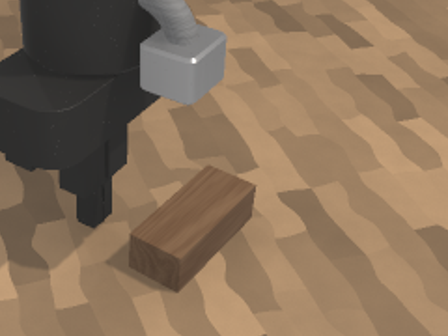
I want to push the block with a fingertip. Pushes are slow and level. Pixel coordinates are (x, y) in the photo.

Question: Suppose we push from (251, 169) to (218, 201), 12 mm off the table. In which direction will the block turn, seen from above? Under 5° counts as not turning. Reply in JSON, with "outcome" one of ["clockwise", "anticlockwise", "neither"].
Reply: {"outcome": "neither"}
